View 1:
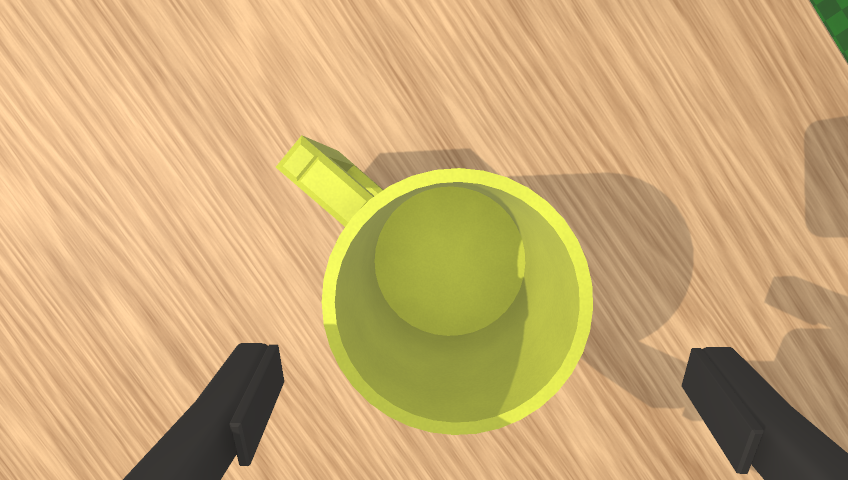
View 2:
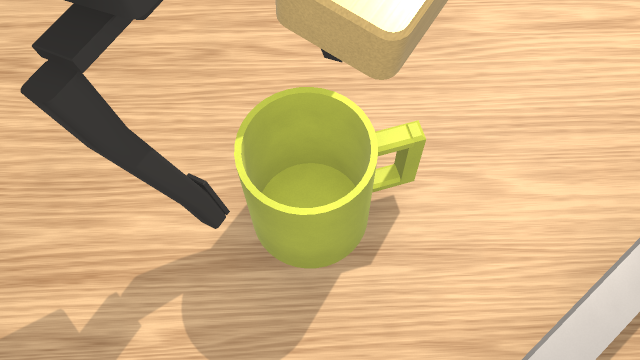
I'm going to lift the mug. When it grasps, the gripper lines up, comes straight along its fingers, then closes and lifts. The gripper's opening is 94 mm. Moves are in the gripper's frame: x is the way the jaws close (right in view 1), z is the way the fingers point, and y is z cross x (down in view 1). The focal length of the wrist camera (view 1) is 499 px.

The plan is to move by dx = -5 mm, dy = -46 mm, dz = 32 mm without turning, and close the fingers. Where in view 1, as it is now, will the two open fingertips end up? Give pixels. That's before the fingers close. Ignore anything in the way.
[275, 136] and [648, 135]

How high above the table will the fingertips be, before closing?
88 mm

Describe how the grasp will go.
The fingers miss it, and close on air.
